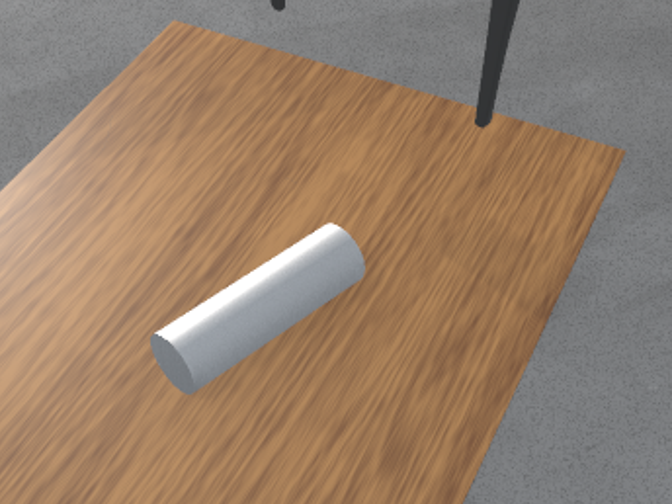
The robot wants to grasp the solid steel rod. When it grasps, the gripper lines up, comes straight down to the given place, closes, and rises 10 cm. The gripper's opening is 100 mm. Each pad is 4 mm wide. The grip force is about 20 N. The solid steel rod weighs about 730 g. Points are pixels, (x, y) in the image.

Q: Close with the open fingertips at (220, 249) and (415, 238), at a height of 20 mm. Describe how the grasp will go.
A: It slips out as the fingers close.
